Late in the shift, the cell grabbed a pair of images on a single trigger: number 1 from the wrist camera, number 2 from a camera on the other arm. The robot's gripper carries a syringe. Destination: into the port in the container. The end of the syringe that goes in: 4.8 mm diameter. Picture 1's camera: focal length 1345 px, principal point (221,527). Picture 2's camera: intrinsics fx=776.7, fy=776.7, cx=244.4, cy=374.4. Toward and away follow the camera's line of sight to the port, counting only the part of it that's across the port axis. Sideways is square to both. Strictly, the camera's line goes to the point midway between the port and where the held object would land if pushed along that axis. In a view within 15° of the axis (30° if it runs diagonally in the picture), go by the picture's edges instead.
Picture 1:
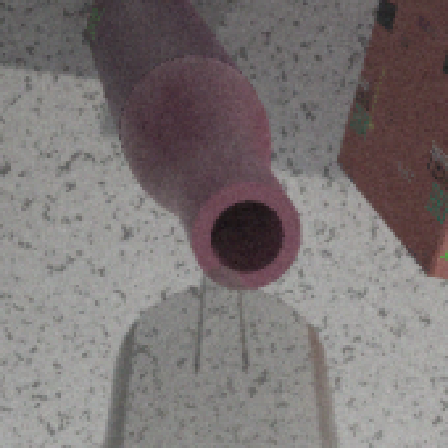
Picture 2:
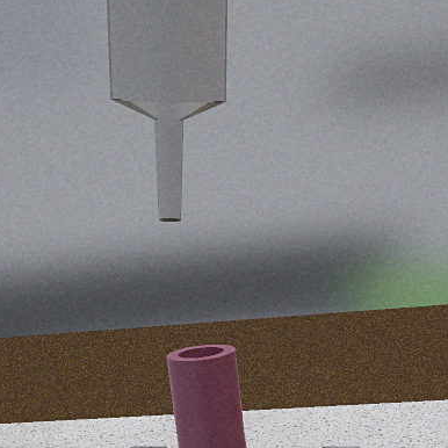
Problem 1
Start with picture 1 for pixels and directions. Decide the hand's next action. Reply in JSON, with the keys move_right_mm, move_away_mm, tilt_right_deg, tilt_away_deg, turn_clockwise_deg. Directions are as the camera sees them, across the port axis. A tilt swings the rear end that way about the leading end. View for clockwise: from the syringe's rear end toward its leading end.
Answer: {"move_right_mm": 4.6, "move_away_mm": 6.4, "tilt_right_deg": 10, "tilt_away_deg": -1, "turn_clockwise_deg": 0}
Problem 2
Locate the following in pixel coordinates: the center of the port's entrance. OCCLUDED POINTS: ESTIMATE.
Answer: (247,237)
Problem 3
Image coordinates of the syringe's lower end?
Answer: (221,284)
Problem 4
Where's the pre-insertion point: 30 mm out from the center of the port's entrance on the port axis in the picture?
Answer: (297,336)
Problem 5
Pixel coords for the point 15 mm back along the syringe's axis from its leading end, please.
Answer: (221,358)
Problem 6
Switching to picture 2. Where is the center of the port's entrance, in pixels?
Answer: (200,352)
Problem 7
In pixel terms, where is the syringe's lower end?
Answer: (169,219)
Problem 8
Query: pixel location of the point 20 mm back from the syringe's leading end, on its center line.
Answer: (168,95)
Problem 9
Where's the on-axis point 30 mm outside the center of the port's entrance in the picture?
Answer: (181,189)
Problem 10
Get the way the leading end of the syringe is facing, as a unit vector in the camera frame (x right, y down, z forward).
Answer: [-0.02, 0.93, 0.36]
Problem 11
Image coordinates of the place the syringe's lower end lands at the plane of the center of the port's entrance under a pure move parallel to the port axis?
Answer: (187,362)
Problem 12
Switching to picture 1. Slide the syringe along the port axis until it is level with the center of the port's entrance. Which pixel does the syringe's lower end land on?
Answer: (188,206)
